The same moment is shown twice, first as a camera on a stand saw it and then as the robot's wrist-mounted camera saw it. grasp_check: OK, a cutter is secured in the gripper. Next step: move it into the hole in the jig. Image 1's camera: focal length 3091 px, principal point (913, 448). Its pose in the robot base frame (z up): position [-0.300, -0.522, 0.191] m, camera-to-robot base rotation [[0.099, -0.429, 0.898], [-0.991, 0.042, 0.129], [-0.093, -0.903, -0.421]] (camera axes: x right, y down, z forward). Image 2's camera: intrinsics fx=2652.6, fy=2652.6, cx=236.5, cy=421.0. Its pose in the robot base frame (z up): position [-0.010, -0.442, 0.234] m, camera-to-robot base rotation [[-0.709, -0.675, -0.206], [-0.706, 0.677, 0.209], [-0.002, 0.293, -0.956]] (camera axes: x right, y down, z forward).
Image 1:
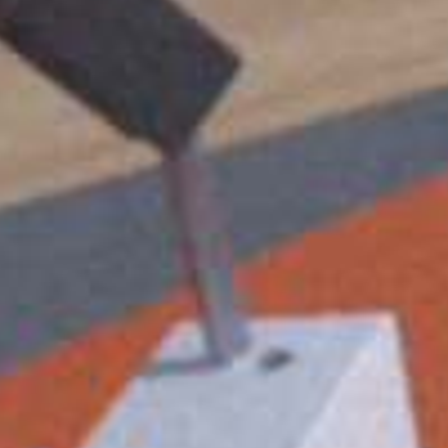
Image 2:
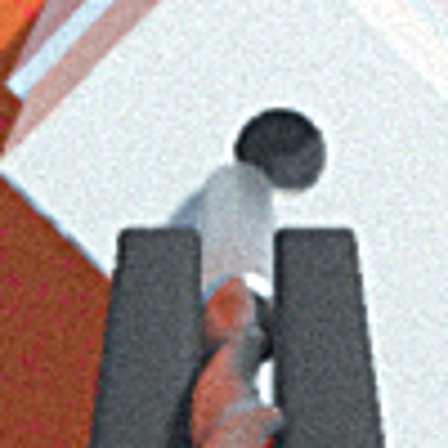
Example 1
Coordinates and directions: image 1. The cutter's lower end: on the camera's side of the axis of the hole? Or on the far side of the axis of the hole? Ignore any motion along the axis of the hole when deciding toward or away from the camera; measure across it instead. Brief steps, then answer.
Leading end at (230, 352), hole at (265, 361)
Gap along the axis ≈ 1.1 mm
Pushed straight in, it lands at (232, 362)
Its miss has a component of 5.1 px away from the camera
Scale that way ≈ 3.8 px/mm
Offset = 5.1 / 3.8 = 1.3 mm
Final answer: Far side
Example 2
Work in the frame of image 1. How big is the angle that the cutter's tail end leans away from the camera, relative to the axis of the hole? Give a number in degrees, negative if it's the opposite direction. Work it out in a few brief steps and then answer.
Leading end at (230, 352)
20 mm back along its center line: (183, 160)
If it were straight, that would be at (190, 157)
The difference has a component of 1.2 px towards the camera
At about 3.27 px/mm, that's 1.2 / 3.27 = 0.4 mm
Its tail end leans asin(0.4 / 20) = 1° that way, so its leading end points away from the camera
Final answer: -1
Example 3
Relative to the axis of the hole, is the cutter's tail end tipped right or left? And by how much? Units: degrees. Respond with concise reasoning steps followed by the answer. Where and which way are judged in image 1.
Leading end at (230, 352)
20 mm back along its center line: (183, 160)
If it were straight, that would be at (190, 157)
The difference has a component of 7.8 px left
At about 10.87 px/mm, that's 7.8 / 10.87 = 0.7 mm
Its tail end leans asin(0.7 / 20) = 2° that way, so its leading end points right
Final answer: 2° left
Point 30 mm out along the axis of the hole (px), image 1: (206, 65)
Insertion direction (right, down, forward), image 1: [0.09, 0.90, 0.42]
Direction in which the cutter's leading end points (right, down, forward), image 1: [0.12, 0.89, 0.44]
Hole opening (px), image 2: (279, 154)
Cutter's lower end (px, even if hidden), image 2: (237, 195)
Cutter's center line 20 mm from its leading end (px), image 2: (237, 292)
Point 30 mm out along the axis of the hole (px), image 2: (287, 276)
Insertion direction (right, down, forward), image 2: [0.00, -0.29, 0.96]
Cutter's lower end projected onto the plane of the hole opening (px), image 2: (237, 191)
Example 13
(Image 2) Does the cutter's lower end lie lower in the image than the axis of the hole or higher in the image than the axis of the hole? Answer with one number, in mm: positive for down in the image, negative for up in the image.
2.3
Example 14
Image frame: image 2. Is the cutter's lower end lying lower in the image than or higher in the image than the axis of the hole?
Lower
